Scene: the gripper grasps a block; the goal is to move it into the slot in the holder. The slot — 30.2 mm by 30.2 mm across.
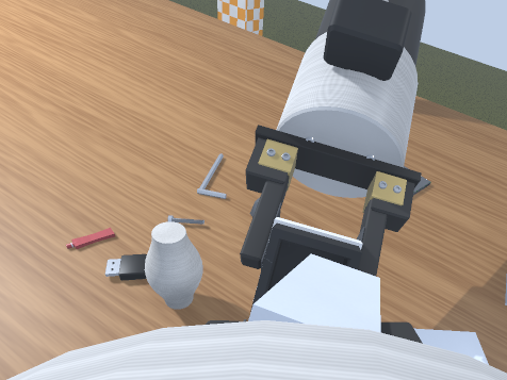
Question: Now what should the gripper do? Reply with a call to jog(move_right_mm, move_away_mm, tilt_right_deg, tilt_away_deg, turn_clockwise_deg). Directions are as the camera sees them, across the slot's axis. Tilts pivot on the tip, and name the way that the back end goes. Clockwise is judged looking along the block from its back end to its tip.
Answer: jog(-12.2, -2.0, 9, 2, -2)
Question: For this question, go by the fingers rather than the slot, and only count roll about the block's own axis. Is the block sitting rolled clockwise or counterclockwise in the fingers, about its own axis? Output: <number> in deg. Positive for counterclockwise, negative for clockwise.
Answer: -18
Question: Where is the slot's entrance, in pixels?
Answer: (305, 283)
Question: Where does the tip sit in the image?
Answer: (333, 298)
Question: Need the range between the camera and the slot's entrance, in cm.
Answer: 15.7 cm
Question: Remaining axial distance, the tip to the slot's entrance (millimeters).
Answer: 13.9 mm
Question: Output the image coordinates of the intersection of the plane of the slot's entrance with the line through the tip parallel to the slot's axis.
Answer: (332, 288)
